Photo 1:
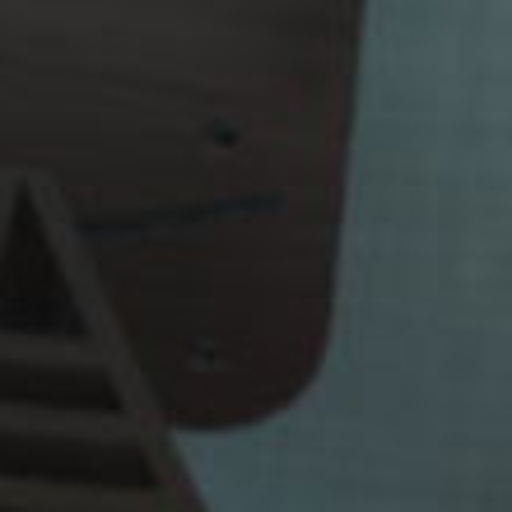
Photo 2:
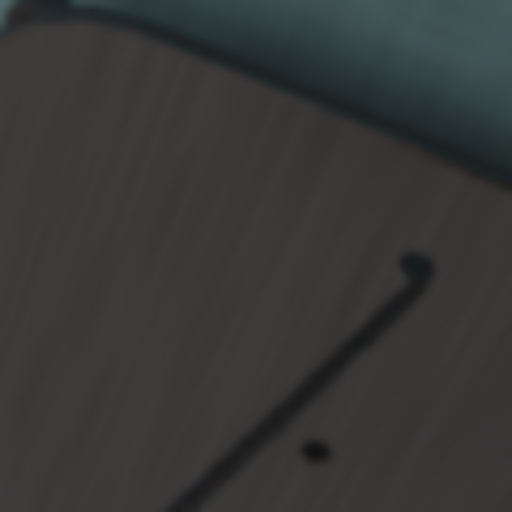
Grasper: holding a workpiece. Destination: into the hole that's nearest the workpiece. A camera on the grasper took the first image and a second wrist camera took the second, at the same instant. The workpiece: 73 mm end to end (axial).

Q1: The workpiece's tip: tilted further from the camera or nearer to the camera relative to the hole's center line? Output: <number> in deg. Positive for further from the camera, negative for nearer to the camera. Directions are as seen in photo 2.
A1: -9

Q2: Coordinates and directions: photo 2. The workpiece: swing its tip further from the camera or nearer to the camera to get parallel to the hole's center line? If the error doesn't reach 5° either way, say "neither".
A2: further

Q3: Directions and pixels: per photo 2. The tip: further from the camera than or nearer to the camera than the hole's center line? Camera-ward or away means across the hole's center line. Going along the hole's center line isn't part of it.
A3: nearer

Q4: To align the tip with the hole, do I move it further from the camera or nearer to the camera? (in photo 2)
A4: further

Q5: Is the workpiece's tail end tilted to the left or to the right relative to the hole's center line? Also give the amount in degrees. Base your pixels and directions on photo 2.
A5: left, 27°

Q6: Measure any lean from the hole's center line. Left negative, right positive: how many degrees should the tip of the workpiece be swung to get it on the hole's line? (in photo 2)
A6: -27°

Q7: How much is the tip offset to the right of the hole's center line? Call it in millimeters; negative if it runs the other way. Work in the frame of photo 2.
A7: +1.9

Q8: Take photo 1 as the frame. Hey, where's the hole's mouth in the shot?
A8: [220, 136]

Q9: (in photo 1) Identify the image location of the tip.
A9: [283, 200]

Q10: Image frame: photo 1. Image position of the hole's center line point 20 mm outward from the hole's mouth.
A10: [178, 239]

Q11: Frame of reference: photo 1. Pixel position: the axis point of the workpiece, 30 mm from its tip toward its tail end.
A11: [146, 222]

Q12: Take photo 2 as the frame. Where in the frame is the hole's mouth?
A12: [415, 268]

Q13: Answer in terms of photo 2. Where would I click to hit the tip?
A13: [435, 268]

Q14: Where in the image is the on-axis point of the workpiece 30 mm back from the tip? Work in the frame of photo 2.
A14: [229, 465]

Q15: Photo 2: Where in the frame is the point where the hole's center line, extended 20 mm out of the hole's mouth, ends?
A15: [390, 394]

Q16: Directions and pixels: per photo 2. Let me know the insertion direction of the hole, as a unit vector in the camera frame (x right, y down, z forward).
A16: [0.30, -0.57, 0.76]

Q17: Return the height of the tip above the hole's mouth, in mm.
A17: 10.3 mm

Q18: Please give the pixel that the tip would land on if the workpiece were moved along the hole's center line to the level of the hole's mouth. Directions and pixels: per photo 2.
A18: [445, 208]

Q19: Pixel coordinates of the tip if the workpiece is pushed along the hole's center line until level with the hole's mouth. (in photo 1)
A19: [299, 148]

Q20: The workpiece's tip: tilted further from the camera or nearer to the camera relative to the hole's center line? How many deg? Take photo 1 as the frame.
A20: further, 21°

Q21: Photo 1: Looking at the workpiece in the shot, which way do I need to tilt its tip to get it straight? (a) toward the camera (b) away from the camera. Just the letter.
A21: a
